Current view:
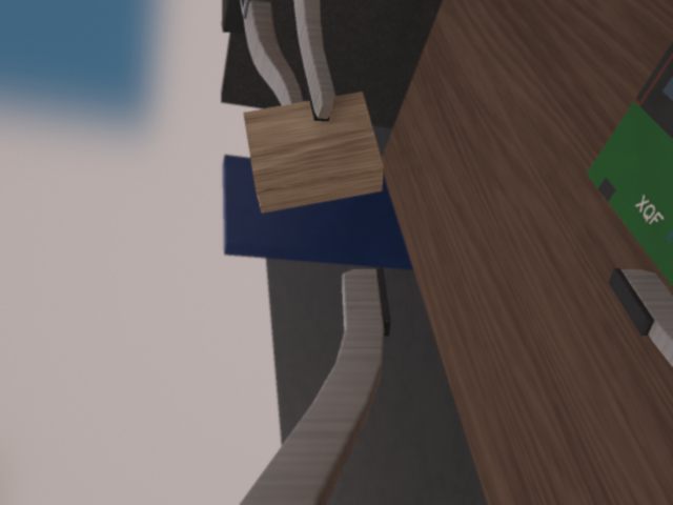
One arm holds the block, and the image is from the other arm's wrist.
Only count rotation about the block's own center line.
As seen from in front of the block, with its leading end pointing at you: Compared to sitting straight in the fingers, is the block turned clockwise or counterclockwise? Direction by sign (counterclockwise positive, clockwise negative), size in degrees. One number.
17.8

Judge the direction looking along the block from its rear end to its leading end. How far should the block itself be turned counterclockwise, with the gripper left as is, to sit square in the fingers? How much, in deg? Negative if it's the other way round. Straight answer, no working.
17.8
